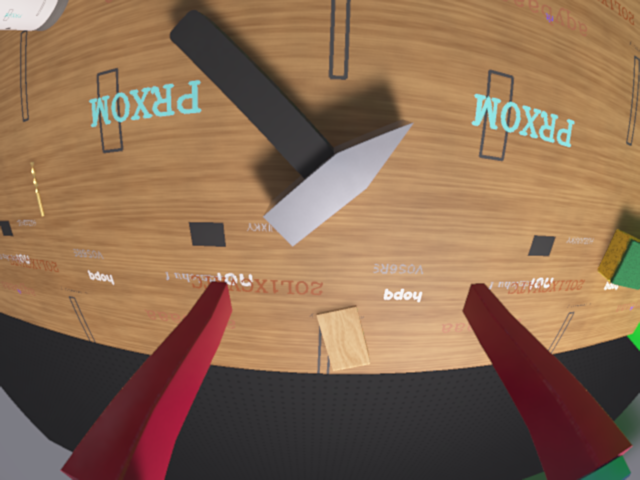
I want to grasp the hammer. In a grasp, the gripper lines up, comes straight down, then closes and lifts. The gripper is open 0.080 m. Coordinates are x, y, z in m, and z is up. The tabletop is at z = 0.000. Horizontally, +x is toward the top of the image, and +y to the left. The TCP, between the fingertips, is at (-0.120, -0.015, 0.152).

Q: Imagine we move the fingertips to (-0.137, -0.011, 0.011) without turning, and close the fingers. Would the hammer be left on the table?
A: Yes
